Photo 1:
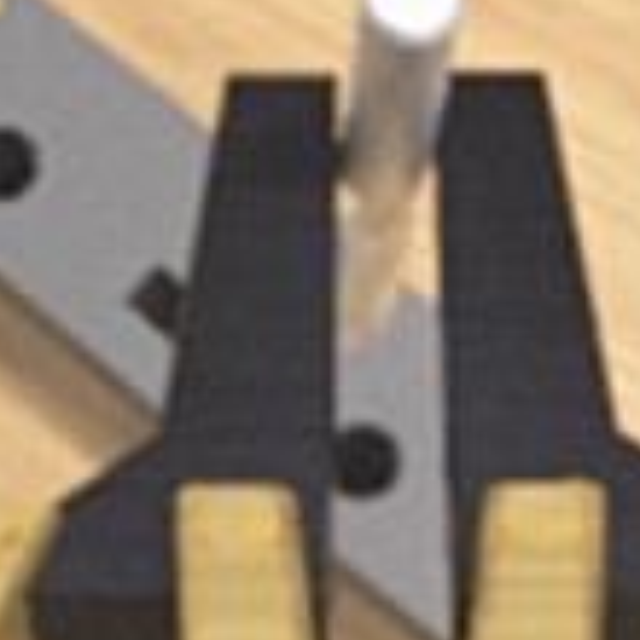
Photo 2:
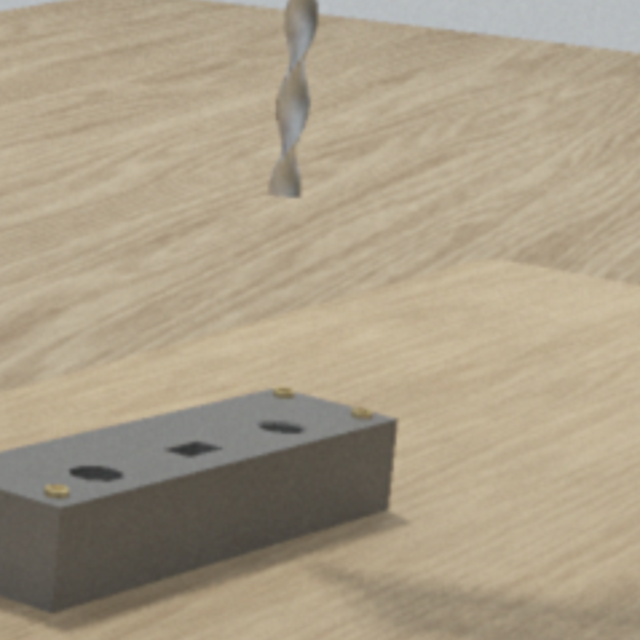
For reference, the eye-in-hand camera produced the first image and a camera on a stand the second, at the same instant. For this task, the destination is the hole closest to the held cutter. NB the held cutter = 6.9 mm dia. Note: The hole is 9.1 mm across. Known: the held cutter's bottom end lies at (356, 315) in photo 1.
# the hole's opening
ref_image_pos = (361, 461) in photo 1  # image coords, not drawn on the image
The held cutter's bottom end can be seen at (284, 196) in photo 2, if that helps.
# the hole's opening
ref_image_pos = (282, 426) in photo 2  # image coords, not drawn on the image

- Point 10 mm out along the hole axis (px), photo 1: (359, 442)
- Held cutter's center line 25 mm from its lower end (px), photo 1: (370, 234)
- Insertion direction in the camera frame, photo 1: [0.00, 0.43, 0.90]
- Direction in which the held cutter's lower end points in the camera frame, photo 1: [-0.06, 0.42, 0.90]
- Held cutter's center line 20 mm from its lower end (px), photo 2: (293, 95)
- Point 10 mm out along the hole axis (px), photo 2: (286, 378)
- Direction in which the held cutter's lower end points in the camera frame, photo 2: [-0.09, 0.98, 0.16]
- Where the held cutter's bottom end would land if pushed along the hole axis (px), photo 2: (262, 425)
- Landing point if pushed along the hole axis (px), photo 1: (363, 428)

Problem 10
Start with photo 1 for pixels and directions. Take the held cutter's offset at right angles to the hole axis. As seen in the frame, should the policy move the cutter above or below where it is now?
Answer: Below

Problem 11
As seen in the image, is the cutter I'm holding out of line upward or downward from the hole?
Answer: upward

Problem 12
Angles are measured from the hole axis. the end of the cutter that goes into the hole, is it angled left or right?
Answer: left
